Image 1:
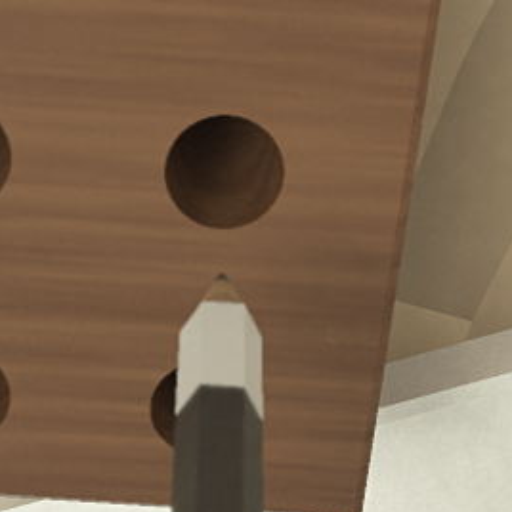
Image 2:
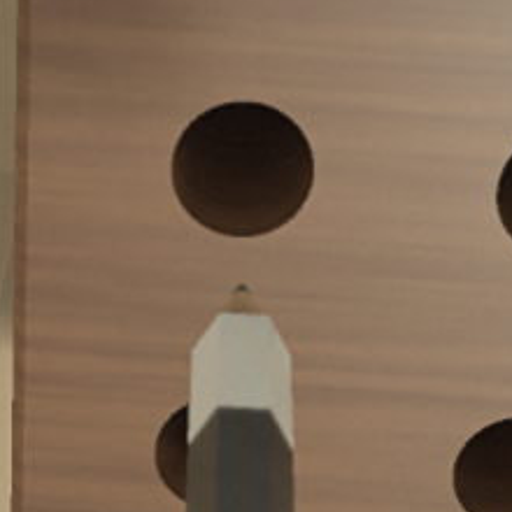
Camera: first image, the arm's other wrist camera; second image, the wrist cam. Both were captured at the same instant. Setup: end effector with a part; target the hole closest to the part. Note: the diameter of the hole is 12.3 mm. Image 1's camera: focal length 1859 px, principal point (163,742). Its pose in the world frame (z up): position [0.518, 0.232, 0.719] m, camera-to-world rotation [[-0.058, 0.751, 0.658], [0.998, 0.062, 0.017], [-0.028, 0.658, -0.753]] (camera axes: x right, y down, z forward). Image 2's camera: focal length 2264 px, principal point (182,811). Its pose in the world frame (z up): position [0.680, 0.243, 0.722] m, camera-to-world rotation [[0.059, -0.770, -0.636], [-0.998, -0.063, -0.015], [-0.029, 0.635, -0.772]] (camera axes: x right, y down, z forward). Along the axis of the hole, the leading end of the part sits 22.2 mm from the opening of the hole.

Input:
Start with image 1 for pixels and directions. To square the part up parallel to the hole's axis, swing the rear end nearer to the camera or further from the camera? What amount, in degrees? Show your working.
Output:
If it were straight, the part would be seen about 27° from end-on
It's seen about 28° from end-on
Its rear end leans 28 - 27 = 1° further from the camera, so its leading end points nearer to the camera
So: 1 degree nearer
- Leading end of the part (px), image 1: (222,276)
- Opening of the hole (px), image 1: (224,173)
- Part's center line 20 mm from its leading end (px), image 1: (219,389)
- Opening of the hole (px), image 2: (242,170)
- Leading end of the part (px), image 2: (241,288)
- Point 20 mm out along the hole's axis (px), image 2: (240,277)
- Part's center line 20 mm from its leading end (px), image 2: (241,414)
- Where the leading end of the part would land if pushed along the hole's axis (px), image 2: (244,169)
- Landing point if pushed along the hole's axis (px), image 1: (223,174)
